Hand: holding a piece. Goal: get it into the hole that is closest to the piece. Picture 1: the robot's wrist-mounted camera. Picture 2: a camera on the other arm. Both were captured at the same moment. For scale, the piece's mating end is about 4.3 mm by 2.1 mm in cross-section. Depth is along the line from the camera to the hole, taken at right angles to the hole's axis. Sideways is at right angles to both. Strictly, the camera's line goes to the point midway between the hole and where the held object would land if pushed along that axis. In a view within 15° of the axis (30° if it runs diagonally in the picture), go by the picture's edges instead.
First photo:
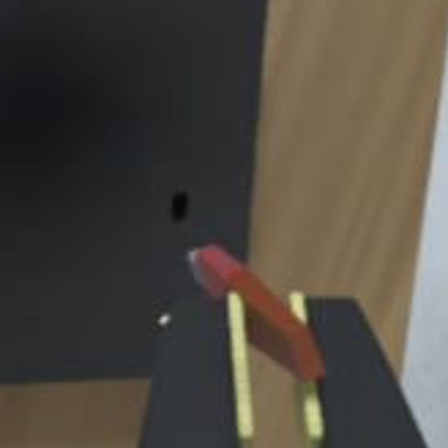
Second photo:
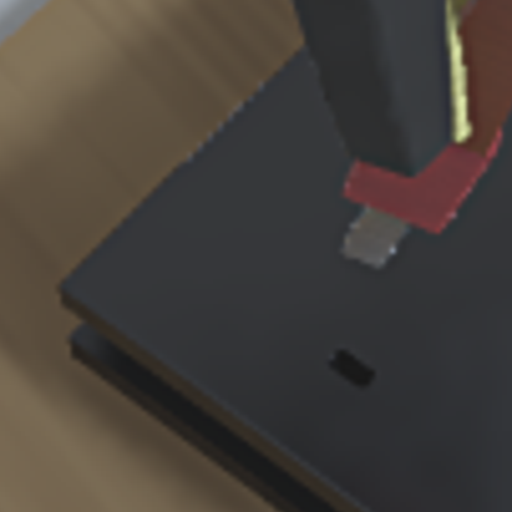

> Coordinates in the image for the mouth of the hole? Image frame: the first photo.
(179, 208)
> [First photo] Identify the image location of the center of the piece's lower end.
(197, 264)
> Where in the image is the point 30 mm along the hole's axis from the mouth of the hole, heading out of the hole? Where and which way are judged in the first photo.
(223, 282)
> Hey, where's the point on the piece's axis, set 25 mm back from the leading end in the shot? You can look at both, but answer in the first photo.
(239, 299)
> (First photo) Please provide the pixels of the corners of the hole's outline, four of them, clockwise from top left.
(172, 193), (188, 193), (187, 222), (171, 222)
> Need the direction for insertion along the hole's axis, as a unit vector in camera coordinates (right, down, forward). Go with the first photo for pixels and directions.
[-0.18, -0.38, 0.91]
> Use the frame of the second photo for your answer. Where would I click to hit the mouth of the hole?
(351, 368)
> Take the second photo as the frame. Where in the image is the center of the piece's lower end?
(363, 252)
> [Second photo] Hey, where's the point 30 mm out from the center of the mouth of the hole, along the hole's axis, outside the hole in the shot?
(367, 221)
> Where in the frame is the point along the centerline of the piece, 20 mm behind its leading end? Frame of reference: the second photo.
(416, 166)
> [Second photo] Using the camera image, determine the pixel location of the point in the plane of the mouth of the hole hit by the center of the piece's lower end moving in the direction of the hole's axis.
(353, 352)
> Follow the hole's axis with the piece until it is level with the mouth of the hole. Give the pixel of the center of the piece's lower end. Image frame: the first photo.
(169, 214)
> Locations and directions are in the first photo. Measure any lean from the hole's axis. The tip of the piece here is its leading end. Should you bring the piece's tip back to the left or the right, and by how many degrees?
The right, 5.9°
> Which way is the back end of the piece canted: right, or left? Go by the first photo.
It's canted right.
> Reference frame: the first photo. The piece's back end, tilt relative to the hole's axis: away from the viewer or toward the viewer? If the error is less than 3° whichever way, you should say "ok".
Toward
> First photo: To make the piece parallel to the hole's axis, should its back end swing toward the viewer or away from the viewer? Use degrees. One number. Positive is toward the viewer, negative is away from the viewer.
-11.5
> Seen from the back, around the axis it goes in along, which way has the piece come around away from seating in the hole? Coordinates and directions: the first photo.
Counterclockwise
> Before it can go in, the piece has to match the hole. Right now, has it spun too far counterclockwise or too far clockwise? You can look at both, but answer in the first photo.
counterclockwise
